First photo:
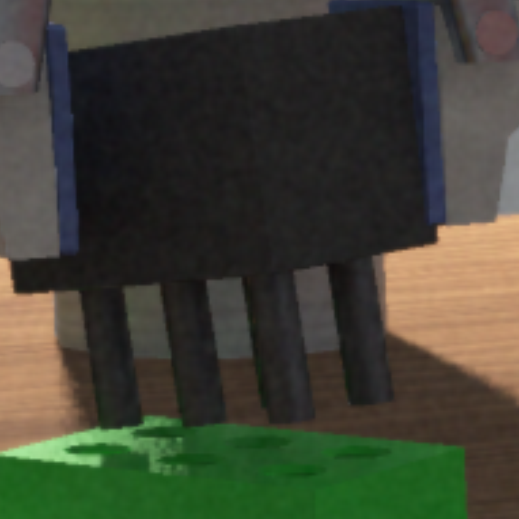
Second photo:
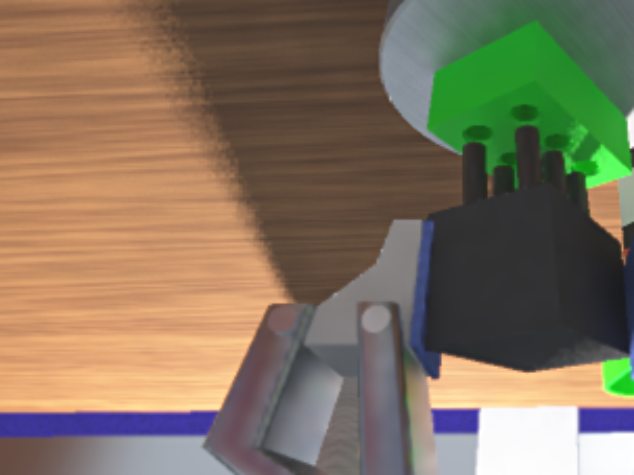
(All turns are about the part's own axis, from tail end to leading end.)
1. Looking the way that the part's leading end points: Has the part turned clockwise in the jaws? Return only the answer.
No
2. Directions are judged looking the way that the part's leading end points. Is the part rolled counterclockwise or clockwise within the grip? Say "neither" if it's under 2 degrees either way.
Counterclockwise
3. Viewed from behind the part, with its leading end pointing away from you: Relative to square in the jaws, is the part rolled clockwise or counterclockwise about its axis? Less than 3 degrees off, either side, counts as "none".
Counterclockwise
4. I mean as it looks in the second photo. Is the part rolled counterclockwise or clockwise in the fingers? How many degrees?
26.5 degrees counterclockwise
